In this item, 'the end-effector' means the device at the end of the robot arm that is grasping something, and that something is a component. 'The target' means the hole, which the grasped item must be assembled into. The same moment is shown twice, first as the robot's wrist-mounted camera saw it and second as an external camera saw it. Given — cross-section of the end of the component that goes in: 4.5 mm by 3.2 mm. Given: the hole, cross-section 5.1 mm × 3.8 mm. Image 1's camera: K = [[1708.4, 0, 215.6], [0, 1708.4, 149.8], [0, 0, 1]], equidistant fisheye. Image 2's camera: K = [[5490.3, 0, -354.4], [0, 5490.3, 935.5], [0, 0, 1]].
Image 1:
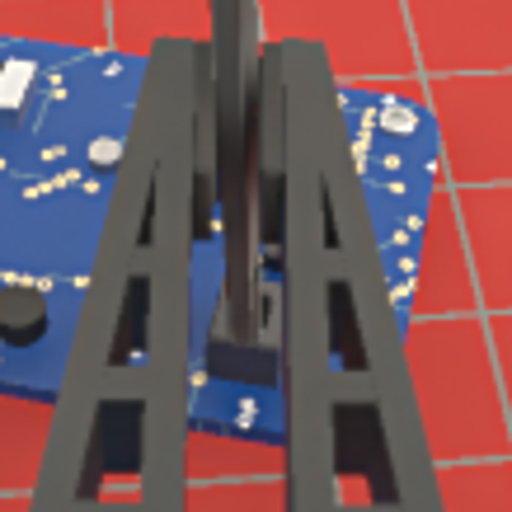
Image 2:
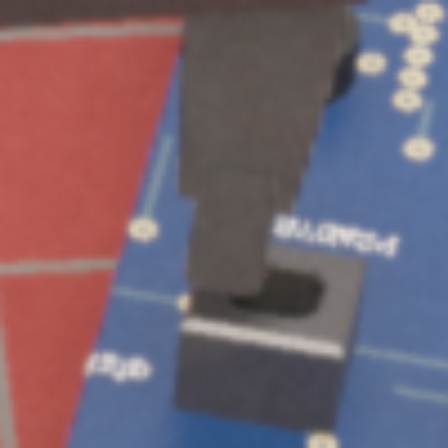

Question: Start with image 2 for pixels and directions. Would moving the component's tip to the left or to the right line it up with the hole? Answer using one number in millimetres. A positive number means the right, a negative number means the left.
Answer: 2.9
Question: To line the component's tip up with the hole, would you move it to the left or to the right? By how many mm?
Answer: Right, 2.9 mm
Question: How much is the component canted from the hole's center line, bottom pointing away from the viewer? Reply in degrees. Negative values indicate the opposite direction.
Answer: -3
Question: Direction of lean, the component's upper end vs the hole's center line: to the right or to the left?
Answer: Right
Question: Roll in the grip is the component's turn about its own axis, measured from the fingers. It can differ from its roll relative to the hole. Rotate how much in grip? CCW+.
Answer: +8°
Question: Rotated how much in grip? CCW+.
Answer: -8°
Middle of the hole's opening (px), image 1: (251, 310)
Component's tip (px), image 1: (245, 329)
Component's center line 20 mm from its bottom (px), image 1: (240, 190)
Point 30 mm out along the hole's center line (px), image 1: (260, 102)
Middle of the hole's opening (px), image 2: (275, 288)
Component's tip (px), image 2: (224, 274)
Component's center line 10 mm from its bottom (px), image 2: (246, 136)
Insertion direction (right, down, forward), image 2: [0.01, 0.62, 0.79]
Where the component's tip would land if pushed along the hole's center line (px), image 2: (224, 278)
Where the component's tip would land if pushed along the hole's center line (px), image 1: (245, 330)
